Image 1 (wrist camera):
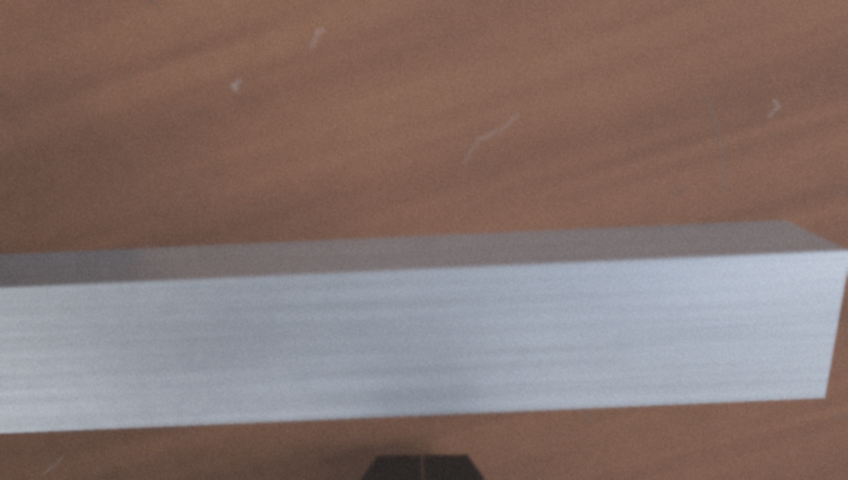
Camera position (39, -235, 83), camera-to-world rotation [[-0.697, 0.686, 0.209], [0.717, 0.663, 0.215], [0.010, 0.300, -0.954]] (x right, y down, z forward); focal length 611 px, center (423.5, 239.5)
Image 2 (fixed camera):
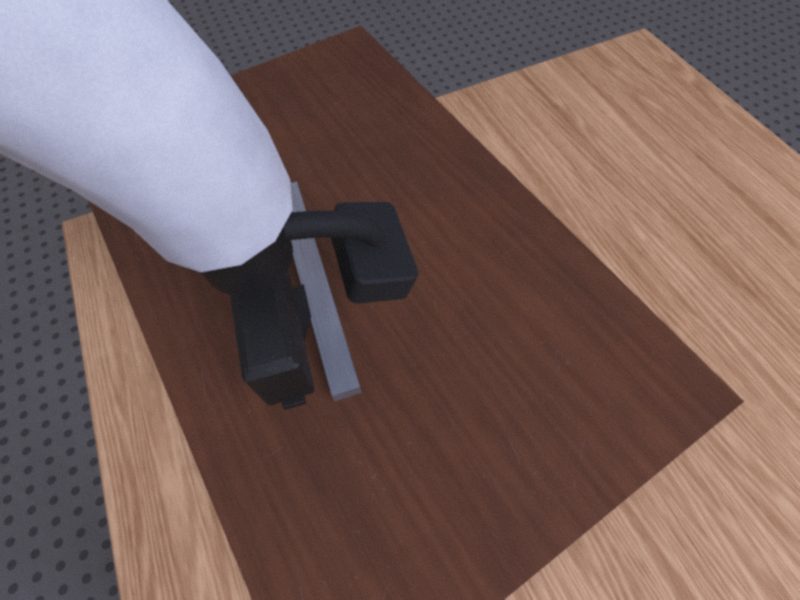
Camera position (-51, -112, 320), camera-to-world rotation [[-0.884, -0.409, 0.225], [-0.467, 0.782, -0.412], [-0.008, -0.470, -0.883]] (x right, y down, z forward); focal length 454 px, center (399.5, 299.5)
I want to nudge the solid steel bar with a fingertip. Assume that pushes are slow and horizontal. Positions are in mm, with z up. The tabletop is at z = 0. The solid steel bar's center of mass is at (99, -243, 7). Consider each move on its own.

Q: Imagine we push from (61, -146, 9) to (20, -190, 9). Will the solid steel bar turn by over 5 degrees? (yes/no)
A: yes

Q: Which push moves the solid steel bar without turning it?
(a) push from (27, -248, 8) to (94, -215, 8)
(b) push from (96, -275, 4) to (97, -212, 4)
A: (b)

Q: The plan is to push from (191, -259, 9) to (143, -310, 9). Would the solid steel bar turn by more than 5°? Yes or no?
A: Yes

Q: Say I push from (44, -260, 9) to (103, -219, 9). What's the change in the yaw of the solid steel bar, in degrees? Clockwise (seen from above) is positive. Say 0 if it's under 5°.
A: 21

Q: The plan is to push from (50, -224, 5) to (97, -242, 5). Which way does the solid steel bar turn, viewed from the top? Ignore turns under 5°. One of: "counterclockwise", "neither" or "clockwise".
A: clockwise
